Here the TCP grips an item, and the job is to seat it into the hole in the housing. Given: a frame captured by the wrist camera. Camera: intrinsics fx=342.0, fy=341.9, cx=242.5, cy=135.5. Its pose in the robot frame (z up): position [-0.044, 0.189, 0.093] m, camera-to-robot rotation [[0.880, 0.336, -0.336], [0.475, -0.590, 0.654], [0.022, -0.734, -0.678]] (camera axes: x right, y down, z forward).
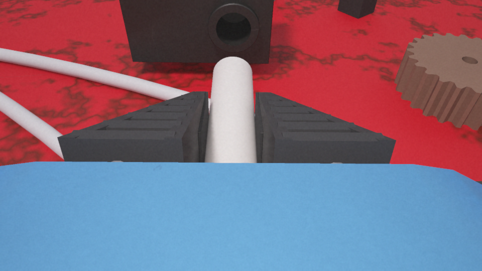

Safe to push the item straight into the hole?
Yes. It's lined up and straight, so push it straight in.

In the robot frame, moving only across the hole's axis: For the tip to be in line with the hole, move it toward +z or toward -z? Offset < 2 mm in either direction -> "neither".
neither

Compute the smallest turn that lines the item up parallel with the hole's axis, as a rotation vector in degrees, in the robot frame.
[0, 0, 0]

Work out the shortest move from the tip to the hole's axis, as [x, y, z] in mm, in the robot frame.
[0.0, 0.0, 0.3]
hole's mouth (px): (233, 29)
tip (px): (232, 74)
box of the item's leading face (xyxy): [213, 56, 252, 90]
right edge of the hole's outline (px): (251, 30)
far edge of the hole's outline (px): (233, 45)
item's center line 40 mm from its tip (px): (231, 154)
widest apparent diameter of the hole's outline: 35 px
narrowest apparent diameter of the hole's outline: 33 px
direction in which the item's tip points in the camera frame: [-0.01, -0.68, 0.73]
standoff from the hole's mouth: 34.6 mm
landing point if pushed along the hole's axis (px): (233, 30)
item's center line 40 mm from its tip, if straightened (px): (231, 154)
